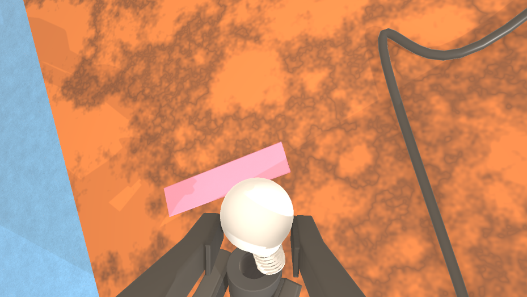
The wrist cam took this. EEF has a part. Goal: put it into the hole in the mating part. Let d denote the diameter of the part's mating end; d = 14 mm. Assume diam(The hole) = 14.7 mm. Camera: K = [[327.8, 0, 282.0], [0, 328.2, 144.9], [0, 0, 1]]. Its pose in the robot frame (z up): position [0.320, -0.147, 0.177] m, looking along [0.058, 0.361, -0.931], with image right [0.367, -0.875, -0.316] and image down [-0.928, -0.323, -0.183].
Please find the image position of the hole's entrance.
[254, 264]

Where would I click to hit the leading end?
[271, 262]

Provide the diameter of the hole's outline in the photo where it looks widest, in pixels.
31

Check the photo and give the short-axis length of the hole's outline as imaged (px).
28

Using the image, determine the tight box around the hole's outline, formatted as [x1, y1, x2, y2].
[239, 250, 270, 278]

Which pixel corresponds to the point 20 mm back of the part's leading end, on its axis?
[262, 233]

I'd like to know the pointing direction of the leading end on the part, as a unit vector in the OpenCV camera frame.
[0.17, 0.82, 0.54]

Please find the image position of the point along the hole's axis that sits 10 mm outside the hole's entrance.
[254, 251]

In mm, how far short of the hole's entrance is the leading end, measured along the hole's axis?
2.1 mm

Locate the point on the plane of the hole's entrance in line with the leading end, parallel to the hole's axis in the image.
[271, 265]

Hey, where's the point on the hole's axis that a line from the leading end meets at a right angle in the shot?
[254, 261]

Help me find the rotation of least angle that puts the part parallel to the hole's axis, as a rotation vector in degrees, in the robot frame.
[9, 1, -9]

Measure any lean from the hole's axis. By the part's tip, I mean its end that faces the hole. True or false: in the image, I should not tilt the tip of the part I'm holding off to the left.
False

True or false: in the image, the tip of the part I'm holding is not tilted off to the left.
True

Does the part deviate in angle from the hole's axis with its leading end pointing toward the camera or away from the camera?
toward

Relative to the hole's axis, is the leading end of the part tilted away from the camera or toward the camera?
toward

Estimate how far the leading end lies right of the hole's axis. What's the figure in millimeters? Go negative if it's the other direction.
7.8

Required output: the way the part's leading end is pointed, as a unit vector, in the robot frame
[-0.67, -0.22, -0.71]
